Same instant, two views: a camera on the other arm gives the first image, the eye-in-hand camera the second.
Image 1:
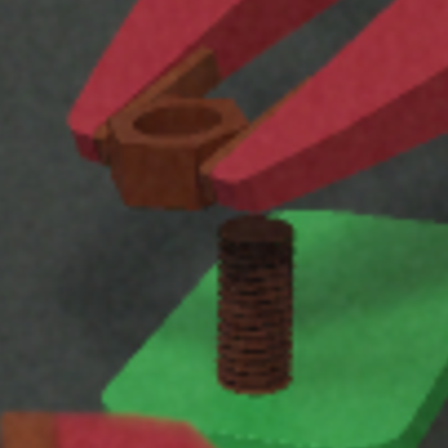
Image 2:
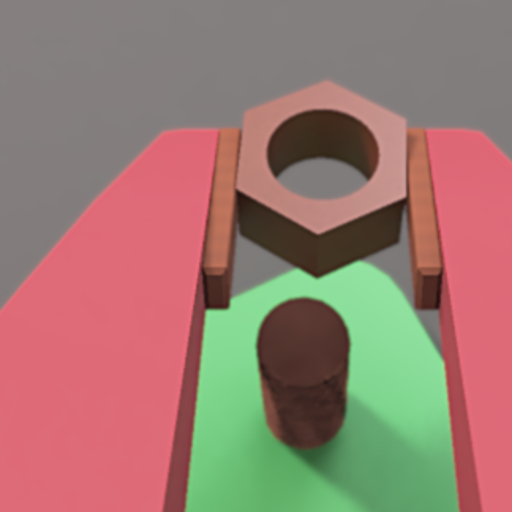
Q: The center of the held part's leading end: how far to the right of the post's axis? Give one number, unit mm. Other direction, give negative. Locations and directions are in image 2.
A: 2.1

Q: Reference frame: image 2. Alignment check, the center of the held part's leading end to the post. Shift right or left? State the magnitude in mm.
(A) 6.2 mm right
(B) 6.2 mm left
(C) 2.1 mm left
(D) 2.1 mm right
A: C

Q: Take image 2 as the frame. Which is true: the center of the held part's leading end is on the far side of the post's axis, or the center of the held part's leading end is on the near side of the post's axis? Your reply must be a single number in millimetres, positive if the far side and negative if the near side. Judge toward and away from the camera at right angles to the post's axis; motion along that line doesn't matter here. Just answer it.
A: 11.4

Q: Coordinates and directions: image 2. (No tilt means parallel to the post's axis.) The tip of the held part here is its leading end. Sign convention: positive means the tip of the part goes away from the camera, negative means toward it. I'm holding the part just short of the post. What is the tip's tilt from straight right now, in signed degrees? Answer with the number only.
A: -5

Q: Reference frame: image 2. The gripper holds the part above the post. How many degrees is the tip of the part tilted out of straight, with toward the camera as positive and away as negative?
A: +5°

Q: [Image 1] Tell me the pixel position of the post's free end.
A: [256, 227]

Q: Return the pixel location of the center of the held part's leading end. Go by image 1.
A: [182, 185]

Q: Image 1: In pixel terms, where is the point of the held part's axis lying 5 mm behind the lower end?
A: [179, 147]

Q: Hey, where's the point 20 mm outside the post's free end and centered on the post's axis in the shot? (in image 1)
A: [259, 75]

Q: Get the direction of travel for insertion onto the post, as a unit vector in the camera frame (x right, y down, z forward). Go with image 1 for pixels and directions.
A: [0.05, 0.93, 0.37]

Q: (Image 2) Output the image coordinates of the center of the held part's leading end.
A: [321, 202]

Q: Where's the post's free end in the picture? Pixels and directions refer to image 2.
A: [302, 338]

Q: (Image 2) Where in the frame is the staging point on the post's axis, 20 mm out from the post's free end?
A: [299, 249]

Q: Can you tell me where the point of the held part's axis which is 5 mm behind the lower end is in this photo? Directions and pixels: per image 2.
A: [322, 173]

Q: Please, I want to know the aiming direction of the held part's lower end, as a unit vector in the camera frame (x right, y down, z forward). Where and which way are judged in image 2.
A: [-0.02, 0.64, 0.77]

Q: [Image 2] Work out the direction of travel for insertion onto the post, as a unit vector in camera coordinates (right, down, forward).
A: [0.00, 0.58, 0.82]

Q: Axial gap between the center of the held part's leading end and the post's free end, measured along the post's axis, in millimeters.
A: 8.0 mm

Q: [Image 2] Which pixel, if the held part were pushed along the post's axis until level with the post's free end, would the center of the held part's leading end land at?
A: [321, 238]

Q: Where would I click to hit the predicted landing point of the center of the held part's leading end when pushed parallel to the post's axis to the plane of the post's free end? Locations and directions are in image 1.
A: [181, 245]

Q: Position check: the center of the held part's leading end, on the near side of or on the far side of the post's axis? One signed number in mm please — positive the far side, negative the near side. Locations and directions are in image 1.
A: -6.9

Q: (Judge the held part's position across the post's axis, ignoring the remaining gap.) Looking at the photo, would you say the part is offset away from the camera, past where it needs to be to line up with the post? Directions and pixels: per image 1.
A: No
